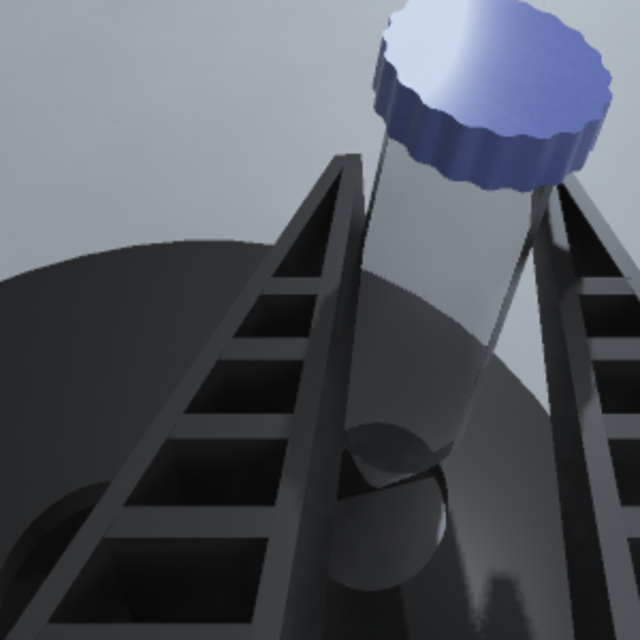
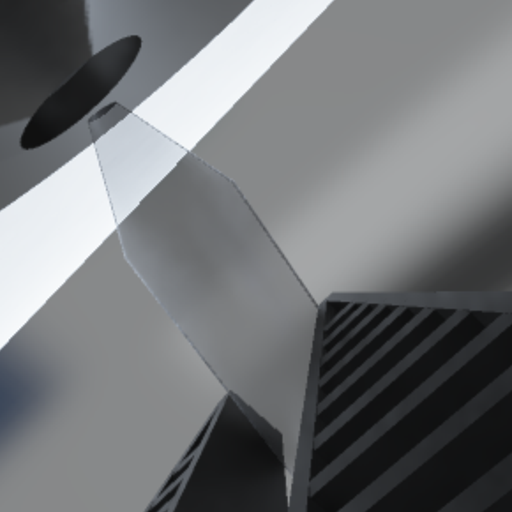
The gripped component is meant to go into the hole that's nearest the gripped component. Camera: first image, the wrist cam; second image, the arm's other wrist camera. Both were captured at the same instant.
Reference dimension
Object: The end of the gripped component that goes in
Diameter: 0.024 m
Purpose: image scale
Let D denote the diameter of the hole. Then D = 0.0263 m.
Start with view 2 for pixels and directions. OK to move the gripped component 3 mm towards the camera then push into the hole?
Not yet. Tilt the gripped component's tail end 7 degrees right, pivoting on its tip. Then make that move, and push it straight in.
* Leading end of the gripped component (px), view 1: [378, 468]
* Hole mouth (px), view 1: [374, 499]
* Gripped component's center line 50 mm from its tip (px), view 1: [433, 278]
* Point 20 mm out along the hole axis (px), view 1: [379, 430]
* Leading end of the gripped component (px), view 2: [102, 112]
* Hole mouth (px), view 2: [82, 94]
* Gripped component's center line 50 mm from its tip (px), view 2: [269, 343]
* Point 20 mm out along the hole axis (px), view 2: [169, 189]
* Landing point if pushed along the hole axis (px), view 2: [87, 95]
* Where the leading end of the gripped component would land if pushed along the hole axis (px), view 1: [377, 479]
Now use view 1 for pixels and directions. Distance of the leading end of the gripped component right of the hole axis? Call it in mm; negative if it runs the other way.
0
